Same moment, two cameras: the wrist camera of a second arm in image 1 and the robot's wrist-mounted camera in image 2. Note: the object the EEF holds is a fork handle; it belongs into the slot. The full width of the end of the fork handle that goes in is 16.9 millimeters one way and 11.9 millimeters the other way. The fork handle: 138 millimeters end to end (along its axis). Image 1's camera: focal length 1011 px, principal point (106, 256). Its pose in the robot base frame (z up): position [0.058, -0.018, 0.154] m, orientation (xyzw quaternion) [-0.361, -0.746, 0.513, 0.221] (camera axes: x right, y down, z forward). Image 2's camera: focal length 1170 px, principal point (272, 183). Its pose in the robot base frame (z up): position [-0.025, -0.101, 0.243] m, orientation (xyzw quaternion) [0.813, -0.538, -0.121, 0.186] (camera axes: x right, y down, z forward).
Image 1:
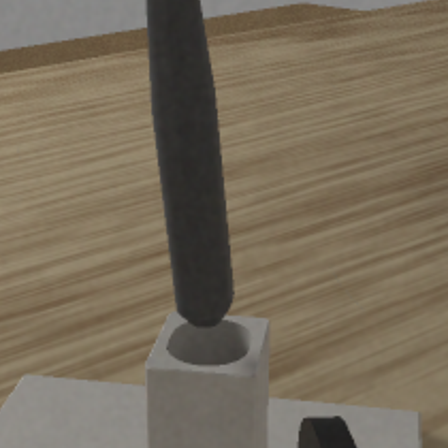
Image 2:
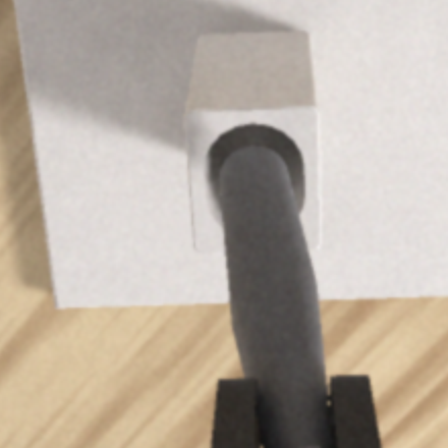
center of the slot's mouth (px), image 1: (209, 341)
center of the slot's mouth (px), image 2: (254, 182)
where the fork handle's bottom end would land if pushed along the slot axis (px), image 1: (207, 348)
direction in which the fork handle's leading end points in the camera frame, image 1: [0.14, 0.88, 0.45]
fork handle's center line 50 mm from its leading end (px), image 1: (183, 99)
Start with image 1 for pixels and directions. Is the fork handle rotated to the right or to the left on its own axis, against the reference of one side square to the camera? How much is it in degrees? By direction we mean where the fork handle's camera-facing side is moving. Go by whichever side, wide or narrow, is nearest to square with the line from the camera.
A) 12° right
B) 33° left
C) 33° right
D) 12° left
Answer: D
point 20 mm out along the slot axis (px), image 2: (253, 234)
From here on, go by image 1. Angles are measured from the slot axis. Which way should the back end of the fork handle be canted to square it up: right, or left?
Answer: It should be canted right.
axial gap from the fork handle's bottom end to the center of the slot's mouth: 8 mm
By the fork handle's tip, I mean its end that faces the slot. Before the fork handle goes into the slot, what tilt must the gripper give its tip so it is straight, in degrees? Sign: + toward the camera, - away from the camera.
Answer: +5°
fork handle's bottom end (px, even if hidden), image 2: (253, 184)
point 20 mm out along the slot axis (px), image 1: (209, 259)
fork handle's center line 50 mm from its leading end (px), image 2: (274, 306)
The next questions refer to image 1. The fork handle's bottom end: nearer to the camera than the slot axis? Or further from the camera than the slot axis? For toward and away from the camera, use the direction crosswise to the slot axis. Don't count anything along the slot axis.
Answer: nearer
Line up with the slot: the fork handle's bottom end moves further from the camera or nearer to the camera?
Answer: further
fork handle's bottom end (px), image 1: (207, 315)
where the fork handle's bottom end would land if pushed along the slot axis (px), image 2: (254, 165)
